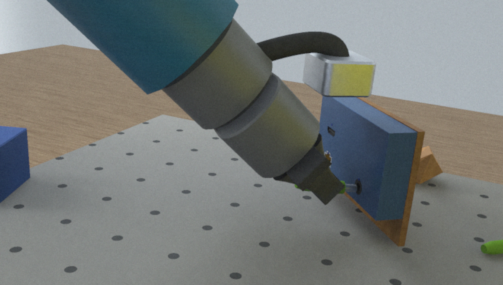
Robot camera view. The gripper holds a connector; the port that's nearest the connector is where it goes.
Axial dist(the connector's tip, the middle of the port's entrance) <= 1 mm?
yes

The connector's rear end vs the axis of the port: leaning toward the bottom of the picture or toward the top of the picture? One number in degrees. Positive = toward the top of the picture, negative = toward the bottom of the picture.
7.1

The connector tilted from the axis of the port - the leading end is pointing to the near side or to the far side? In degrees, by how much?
Hard to tell from this view: probably between 4.0° to the near side and 30.0° to the far side. A closer look or another angle would help.

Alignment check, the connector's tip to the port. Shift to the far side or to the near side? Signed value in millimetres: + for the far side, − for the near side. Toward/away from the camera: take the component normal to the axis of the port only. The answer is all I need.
-2.6

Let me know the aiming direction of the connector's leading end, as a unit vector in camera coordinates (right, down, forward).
[0.94, 0.10, 0.32]

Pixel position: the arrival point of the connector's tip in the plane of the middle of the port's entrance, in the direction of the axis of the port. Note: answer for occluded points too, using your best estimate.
(356, 188)

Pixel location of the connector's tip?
(356, 188)

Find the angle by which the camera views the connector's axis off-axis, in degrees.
60.3°

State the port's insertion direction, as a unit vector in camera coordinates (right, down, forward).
[0.96, -0.03, 0.28]

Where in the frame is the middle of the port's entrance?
(358, 186)
